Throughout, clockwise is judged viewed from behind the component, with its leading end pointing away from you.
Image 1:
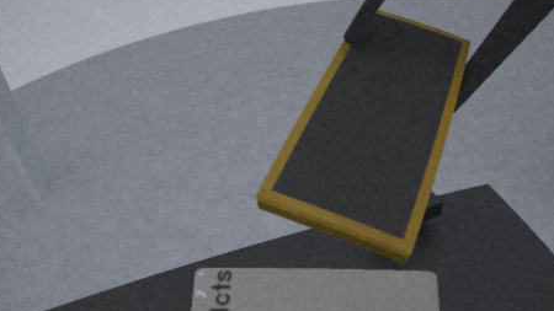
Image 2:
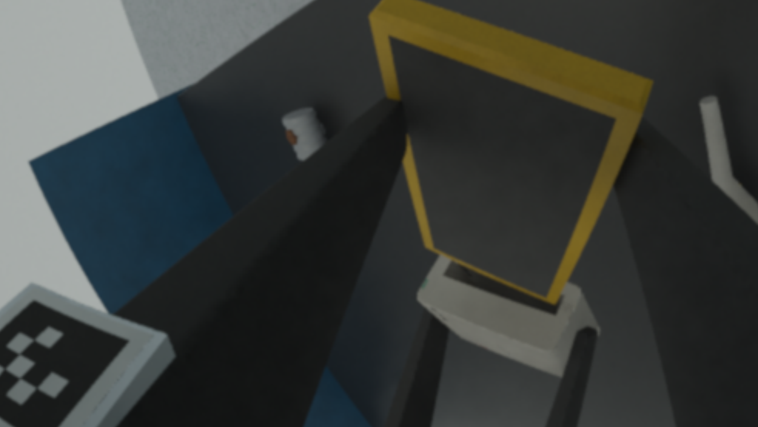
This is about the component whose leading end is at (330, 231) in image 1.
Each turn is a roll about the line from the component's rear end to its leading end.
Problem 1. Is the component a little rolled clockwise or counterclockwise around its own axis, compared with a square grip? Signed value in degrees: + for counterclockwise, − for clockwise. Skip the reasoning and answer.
-21.8

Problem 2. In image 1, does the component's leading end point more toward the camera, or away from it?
Toward

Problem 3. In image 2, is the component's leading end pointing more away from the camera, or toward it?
Away

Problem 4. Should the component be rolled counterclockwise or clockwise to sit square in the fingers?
Counterclockwise
